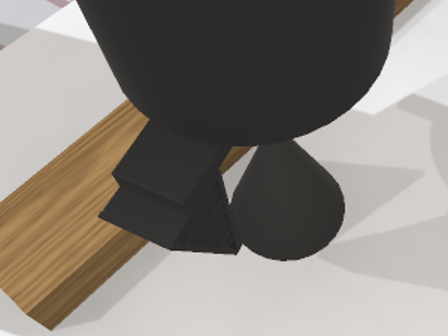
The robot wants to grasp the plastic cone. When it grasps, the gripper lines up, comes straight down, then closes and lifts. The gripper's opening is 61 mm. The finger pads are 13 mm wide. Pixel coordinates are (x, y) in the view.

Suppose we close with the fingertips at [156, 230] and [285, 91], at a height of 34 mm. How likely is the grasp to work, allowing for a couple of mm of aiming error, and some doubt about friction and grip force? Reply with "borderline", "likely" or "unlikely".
unlikely
